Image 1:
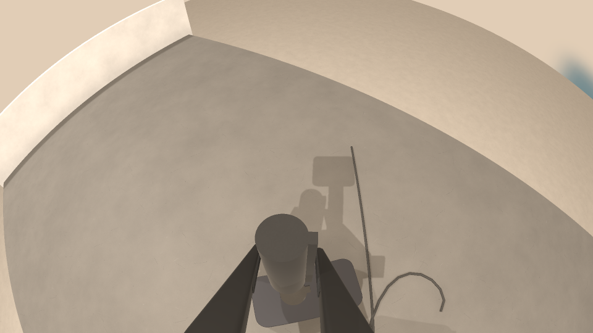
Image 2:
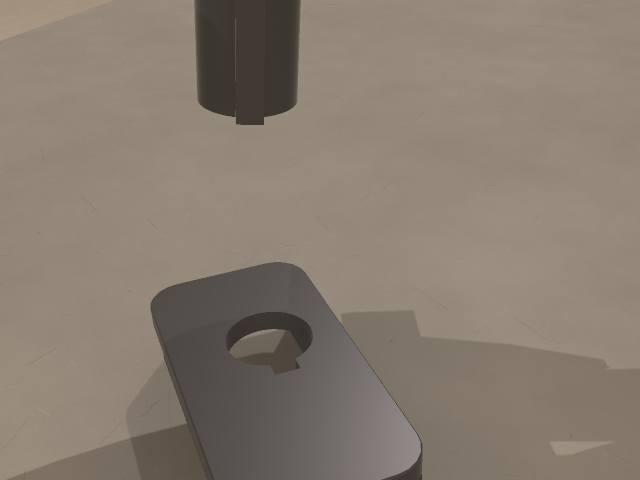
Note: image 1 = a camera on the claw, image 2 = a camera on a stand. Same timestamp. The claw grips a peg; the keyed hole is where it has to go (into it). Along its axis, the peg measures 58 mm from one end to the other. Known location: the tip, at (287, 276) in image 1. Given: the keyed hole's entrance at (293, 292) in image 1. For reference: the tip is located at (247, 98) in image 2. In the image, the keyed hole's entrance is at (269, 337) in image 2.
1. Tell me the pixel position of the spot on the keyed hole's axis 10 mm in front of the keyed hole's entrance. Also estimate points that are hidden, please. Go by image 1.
(292, 290)
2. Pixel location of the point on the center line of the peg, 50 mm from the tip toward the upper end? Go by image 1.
(282, 244)
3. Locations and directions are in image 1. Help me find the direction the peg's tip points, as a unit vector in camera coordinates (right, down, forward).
[0.01, 0.67, 0.74]
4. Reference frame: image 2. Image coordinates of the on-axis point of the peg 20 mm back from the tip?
(247, 9)
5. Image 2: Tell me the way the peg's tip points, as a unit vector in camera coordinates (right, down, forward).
[-0.05, 0.85, 0.52]
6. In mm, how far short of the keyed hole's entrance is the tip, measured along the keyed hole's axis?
67.4 mm
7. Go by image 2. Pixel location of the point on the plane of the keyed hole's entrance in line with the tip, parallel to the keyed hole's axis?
(268, 336)
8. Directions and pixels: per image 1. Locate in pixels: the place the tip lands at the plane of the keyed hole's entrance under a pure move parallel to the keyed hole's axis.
(292, 292)
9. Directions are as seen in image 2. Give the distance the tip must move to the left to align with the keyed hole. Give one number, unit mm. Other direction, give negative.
-0.1
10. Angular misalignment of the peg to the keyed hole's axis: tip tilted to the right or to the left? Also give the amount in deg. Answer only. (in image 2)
Left, 5°
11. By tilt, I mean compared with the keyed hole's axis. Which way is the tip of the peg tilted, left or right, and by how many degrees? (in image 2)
Left, 5 degrees
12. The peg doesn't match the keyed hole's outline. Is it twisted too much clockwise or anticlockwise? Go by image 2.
clockwise
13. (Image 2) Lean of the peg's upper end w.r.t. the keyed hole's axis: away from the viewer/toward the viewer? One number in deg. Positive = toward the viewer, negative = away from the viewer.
1
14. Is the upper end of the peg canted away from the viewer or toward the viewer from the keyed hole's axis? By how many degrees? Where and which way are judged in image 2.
Toward, 1°
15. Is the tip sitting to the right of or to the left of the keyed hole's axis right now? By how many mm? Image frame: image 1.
Left, 0.3 mm
